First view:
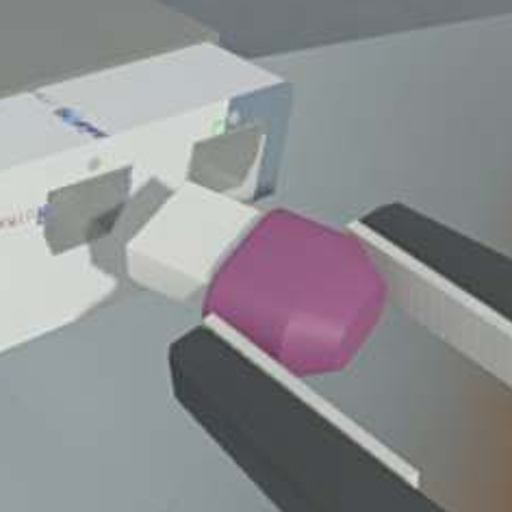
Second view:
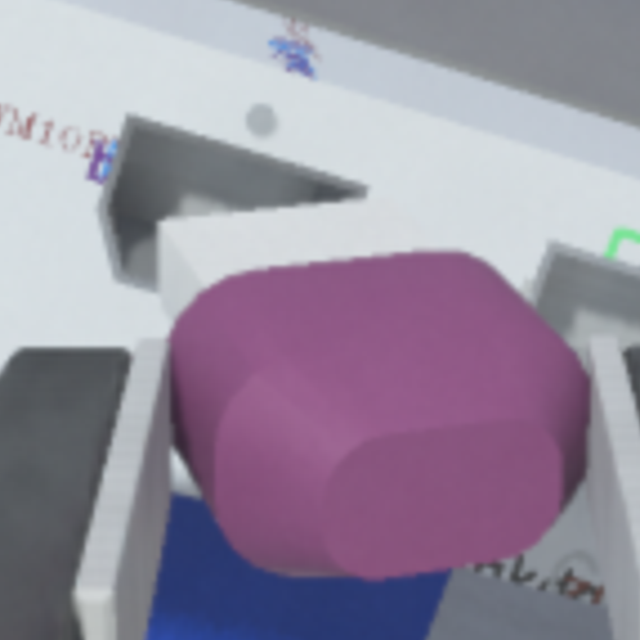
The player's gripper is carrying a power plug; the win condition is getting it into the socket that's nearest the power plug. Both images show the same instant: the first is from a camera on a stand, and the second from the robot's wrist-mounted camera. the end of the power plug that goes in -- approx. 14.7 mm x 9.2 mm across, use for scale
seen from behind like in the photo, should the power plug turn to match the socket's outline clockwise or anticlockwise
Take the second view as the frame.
clockwise
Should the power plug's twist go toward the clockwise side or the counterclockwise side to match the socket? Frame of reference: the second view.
clockwise
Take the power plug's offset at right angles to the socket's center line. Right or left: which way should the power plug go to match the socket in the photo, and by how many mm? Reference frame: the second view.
Left, 2.4 mm
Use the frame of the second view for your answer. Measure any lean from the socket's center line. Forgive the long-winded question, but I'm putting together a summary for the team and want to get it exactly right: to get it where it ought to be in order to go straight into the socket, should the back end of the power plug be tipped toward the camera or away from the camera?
Toward
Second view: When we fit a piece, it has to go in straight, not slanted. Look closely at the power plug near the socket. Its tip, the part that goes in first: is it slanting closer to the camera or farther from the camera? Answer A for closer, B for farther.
A
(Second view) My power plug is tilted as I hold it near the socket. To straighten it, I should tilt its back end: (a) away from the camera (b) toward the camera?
b
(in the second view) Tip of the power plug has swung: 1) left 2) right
1
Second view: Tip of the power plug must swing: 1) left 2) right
2
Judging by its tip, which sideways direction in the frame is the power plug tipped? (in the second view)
Left
